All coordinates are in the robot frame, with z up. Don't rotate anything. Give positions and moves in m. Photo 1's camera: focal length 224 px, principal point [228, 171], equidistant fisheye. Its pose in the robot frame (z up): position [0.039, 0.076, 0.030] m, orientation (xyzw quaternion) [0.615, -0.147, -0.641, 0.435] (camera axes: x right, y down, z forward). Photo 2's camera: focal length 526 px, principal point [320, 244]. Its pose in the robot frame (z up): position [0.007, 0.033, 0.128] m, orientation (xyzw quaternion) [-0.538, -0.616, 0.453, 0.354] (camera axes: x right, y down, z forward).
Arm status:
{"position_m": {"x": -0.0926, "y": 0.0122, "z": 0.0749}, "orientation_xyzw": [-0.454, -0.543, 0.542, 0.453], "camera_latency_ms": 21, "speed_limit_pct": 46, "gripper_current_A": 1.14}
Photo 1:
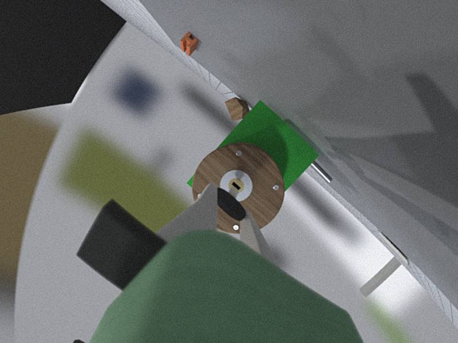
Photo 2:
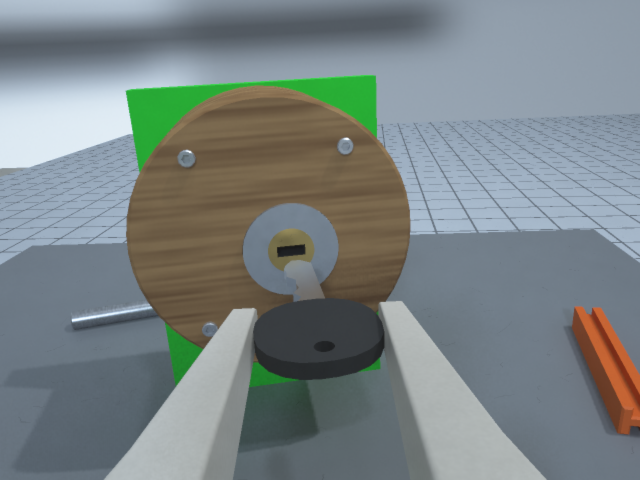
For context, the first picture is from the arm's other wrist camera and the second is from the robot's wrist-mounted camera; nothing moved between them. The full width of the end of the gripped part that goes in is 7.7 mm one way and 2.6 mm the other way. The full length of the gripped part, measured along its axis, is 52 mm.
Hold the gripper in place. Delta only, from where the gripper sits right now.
{"x": 0.0000, "y": 0.0000, "z": 0.0000}

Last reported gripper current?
1.14 A

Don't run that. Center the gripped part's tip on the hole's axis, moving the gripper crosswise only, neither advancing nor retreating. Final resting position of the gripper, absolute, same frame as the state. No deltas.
{"x": -0.0926, "y": 0.0122, "z": 0.0749}
